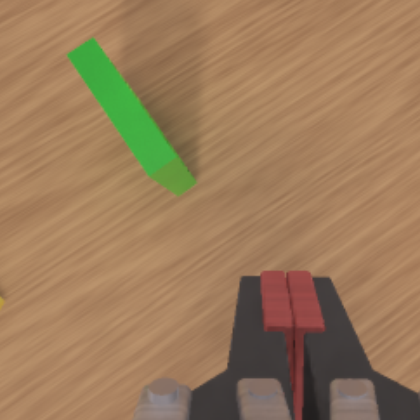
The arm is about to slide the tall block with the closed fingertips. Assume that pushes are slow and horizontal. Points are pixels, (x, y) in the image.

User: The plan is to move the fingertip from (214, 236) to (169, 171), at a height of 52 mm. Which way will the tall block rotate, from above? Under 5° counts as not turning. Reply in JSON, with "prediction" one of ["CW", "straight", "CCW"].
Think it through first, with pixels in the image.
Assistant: In the image, it goes mostly up.
The center of mass is at (142, 129).
The push's line passes through the center of mass.
Pushing up, through the center of mass, slides it with almost no turn.
Answer: {"prediction": "straight"}
